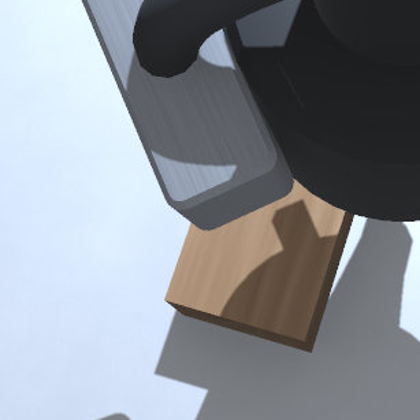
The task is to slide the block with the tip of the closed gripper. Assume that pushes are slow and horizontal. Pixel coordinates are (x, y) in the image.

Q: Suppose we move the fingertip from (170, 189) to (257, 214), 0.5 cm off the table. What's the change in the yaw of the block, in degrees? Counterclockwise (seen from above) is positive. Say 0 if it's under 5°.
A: -19
